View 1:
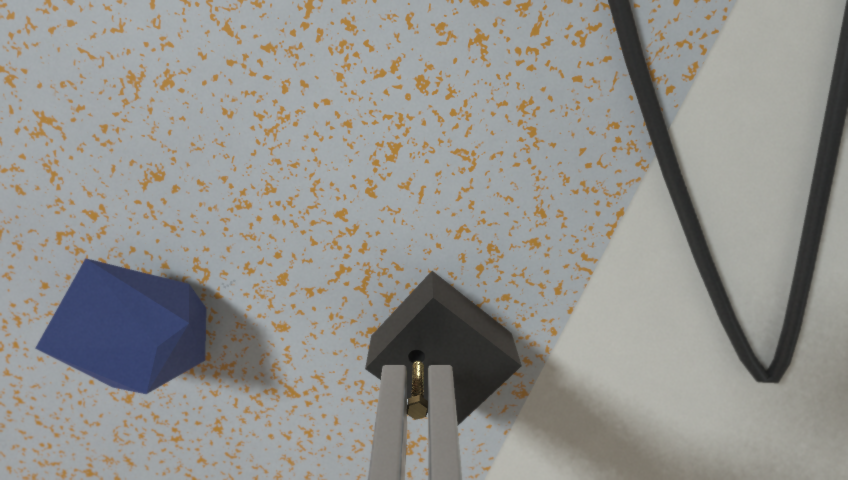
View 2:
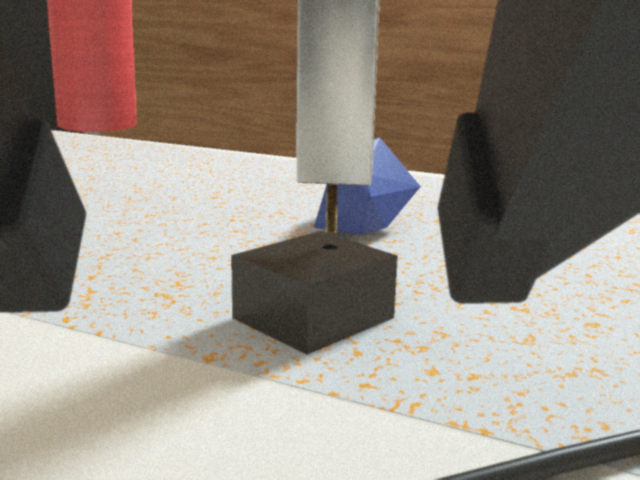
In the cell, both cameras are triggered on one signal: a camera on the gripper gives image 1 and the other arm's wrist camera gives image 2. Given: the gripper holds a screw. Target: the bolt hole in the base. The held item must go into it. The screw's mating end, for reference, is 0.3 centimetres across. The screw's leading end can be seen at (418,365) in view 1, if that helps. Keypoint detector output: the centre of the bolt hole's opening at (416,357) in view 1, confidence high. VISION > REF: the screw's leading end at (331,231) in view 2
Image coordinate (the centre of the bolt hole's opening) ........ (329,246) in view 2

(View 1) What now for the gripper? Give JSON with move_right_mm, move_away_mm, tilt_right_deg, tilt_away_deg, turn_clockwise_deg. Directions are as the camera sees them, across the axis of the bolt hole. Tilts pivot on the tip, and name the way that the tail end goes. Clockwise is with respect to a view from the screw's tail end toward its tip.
{"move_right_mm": -0.4, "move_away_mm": 0.3, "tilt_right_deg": 0, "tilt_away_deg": 0, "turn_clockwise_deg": 0}
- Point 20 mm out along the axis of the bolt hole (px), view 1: (415,404)
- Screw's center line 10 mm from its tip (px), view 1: (417,389)
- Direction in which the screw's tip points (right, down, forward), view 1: [0.00, -0.34, 0.94]
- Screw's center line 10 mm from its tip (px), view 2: (332,194)
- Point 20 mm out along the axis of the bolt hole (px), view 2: (331,172)
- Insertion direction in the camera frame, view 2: [-0.02, 0.95, 0.31]
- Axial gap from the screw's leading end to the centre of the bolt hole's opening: 4 mm
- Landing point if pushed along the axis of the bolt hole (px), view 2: (330,247)
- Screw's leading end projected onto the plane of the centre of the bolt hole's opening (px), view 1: (418,356)
